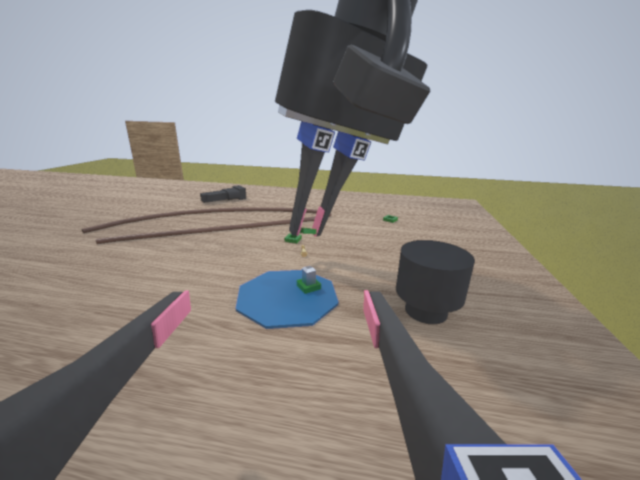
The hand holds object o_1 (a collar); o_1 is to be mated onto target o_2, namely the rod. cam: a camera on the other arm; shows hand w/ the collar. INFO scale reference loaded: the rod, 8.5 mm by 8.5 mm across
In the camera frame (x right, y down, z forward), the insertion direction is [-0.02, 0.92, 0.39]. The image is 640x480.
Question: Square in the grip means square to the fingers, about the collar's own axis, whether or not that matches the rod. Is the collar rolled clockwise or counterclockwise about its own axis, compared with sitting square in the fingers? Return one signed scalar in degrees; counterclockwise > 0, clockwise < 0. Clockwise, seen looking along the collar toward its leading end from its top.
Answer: 9
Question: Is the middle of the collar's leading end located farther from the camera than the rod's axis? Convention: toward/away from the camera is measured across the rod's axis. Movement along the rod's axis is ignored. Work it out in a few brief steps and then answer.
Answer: Leading end at (305, 233), rod at (308, 267)
Gap along the axis ≈ 8.1 mm
Pushed straight on, it lands at (305, 241)
Its miss has a component of 26.0 px farther from the camera
Scale that way ≈ 0.48 px/mm
Offset = 26.0 / 0.48 = 54.2 mm
=> yes
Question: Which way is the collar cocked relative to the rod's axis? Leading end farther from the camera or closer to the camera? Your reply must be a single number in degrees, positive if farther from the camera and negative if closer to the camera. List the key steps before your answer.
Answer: If it were straight, the collar would be seen about 68° from end-on
It's seen about 87° from end-on
Its top leans 87 - 68 = 19° farther from the camera, so its leading end points closer to the camera
=> -19
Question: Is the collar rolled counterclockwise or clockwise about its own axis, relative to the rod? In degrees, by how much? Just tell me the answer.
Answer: counterclockwise, 9°
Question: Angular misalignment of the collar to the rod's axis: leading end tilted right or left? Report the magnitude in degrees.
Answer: left, 5°
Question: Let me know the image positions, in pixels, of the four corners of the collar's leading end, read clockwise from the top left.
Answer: (293, 232), (306, 232), (316, 234), (303, 233)
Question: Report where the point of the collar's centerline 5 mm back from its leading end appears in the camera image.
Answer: (305, 228)
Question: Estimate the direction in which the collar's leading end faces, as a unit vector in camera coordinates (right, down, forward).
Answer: [-0.09, 0.99, 0.07]
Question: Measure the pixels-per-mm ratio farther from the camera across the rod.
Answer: 0.6
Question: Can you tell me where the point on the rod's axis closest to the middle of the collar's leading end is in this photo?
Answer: (308, 258)
